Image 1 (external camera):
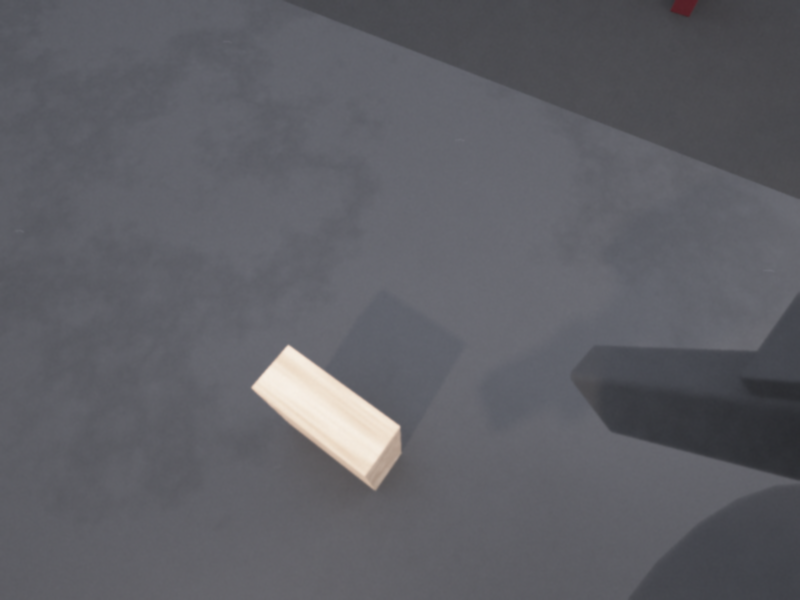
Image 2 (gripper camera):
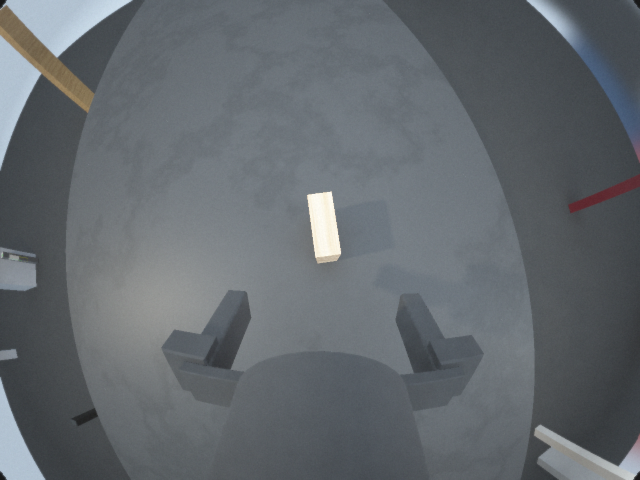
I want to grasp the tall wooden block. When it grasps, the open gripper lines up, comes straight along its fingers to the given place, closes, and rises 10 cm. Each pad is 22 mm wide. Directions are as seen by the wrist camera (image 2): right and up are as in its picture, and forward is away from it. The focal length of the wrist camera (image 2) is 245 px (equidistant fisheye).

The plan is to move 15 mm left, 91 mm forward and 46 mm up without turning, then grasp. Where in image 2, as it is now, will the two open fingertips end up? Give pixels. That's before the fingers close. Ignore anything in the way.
[260, 234] and [354, 235]

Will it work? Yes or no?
Yes
